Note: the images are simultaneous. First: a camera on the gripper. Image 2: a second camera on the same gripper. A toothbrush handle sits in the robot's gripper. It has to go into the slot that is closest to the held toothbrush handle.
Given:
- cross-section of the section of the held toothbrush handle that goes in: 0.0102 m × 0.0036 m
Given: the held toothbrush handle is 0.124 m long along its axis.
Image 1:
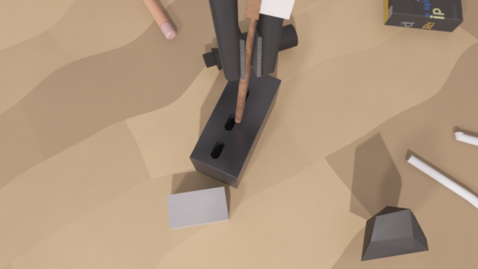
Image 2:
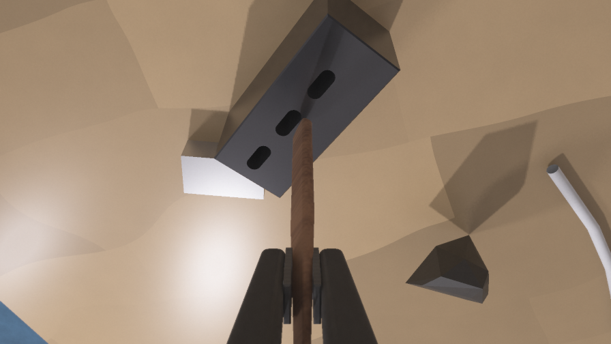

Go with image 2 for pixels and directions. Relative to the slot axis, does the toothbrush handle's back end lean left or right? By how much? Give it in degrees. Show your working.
Leading end at (302, 125)
50 mm back along its center line: (302, 223)
If it were straight, that would be at (294, 220)
The difference has a component of 7.9 px right
At about 3.77 px/mm, that's 7.9 / 3.77 = 2.1 mm
Its back end leans asin(2.1 / 50) = 2° that way, so its leading end points left
=> right, 2°

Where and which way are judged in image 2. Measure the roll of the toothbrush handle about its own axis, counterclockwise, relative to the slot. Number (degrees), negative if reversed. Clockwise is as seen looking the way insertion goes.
11

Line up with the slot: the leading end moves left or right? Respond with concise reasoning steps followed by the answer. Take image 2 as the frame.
Leading end at (302, 125), slot at (288, 123)
Gap along the axis ≈ 2.6 mm
Pushed straight in, it lands at (302, 121)
Its miss has a component of 14.0 px right
Scale that way ≈ 2.85 px/mm
Offset = 14.0 / 2.85 = 4.9 mm
=> left

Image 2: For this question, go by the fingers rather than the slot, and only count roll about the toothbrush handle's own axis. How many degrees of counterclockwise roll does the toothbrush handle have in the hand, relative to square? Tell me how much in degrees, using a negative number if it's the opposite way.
-25

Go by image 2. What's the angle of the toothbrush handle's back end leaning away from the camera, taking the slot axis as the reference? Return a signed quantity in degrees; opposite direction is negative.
1

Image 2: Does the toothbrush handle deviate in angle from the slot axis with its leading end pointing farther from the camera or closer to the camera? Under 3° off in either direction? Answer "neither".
neither

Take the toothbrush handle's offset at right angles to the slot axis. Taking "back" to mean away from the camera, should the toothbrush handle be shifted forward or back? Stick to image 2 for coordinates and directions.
back

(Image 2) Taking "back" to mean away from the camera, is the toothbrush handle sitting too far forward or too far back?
too far forward
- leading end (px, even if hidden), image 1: (238, 117)
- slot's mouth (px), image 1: (231, 121)
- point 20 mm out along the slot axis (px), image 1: (230, 108)
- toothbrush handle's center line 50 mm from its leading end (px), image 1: (244, 77)
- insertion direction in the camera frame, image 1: [-0.01, 0.32, 0.95]
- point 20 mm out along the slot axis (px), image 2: (284, 154)
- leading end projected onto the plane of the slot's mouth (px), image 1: (238, 118)
